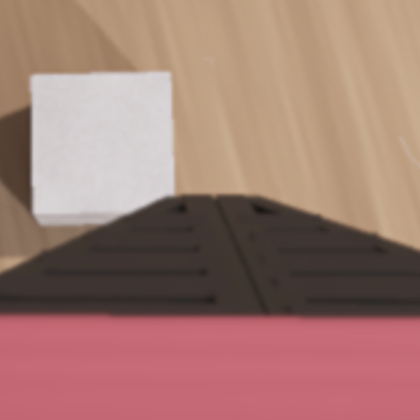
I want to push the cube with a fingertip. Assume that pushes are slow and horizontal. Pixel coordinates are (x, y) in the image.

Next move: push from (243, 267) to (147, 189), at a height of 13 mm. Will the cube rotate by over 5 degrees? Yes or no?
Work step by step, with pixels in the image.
In the image, it goes mostly left.
The center of mass is at (102, 152).
The push's line passes through the center of mass.
Pushing left, through the center of mass, slides it with almost no turn.
Answer: No
